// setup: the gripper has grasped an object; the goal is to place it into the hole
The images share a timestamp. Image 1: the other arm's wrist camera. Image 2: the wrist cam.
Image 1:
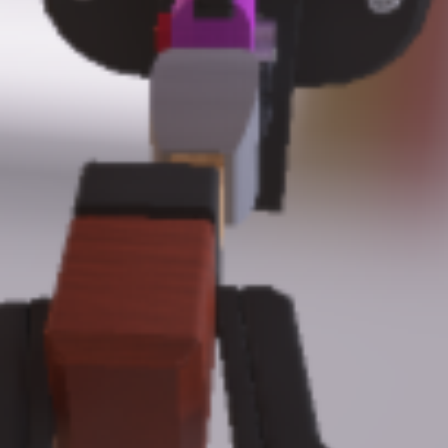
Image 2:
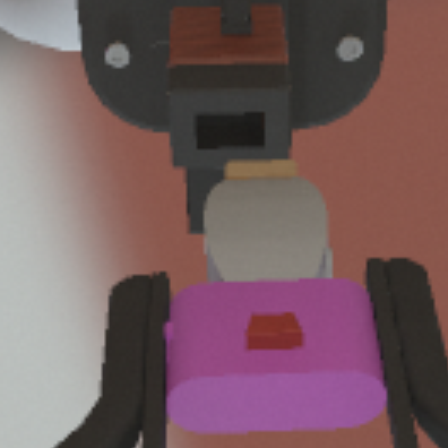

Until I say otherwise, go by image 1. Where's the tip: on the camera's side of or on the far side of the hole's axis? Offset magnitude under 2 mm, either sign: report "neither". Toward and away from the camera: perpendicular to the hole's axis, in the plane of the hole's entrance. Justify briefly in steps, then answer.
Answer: Image 1: tip at [194, 223], hole at [153, 228]
Image 2: tip at [261, 175], hole at [230, 130]
Let g be the gap along the axis, d the offset away from image 1's camera, and s the offset to the right in image 1
s ≈ 3.7 mm
In image 1 it looks 1.1 mm out along the axis: 0.64 g - 0.77 d + 0.02 s = 1.1
In image 2 it looks 3.7 mm across the axis (right is positive): 0.99 d + 0.13 s = 3.7
Solving: g = 5.5 mm, d = 3.3 mm
Answer: far side
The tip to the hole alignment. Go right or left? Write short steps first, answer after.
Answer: Tip at [194, 223], hole at [153, 228]
Gap along the axis ≈ 5.5 mm
Pushed straight in, it lands at [189, 260]
Its miss has a component of 39.6 px right
Scale that way ≈ 10.78 px/mm
Offset = 39.6 / 10.78 = 3.7 mm
Answer: left
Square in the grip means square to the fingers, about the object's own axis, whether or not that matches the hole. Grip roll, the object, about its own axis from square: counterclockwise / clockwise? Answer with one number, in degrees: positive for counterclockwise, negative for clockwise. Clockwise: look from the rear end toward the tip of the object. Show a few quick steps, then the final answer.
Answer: Across its tip, its midline runs from [170, 222] to [218, 224]
Square in the fingers, that would run from [170, 221] to [218, 225]
So it's rolled about 2° clockwise
Answer: -2
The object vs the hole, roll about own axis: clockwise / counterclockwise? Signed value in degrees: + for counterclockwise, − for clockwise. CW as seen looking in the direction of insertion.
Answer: 1
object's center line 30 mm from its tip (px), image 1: [213, 56]
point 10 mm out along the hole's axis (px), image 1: [163, 164]
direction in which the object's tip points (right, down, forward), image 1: [-0.15, 0.63, -0.76]
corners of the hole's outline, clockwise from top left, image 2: [194, 114], [265, 112], [265, 147], [196, 149]
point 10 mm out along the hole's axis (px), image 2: [231, 177]
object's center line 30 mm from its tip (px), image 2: [272, 346]
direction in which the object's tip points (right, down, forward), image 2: [-0.02, -0.64, 0.76]
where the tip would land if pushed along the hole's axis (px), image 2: [259, 150]
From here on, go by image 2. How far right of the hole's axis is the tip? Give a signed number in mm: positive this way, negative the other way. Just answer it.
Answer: 3.6
